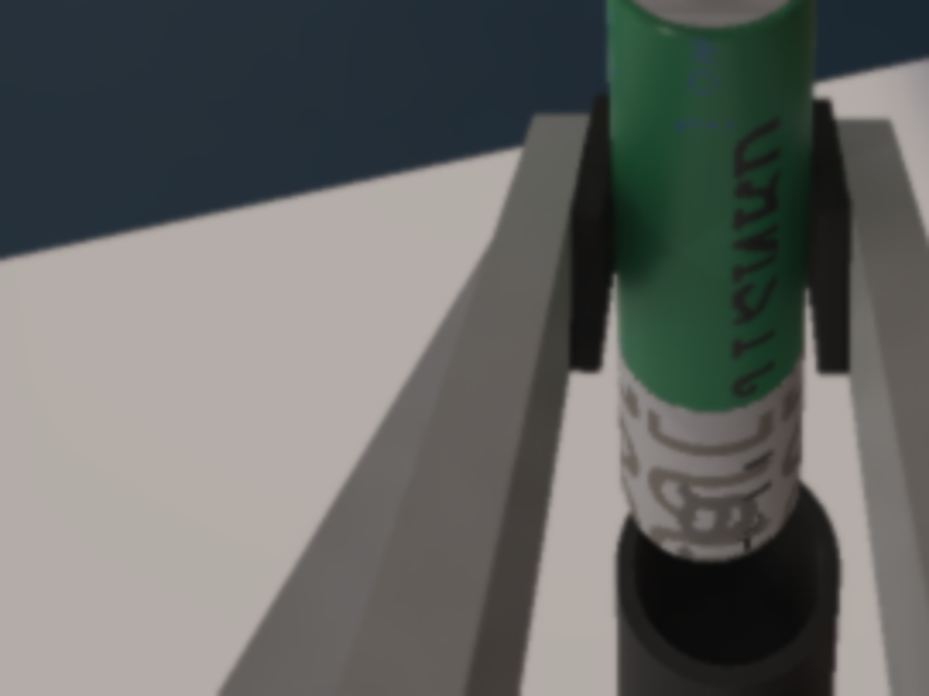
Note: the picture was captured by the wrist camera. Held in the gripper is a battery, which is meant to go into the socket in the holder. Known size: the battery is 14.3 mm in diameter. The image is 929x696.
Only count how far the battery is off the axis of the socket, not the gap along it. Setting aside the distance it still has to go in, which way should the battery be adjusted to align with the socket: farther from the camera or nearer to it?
Nearer
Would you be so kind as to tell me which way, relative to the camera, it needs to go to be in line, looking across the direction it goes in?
Toward the camera
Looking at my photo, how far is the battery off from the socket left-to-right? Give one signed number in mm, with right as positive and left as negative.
-1.5 mm
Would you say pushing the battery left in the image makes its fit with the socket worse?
Yes
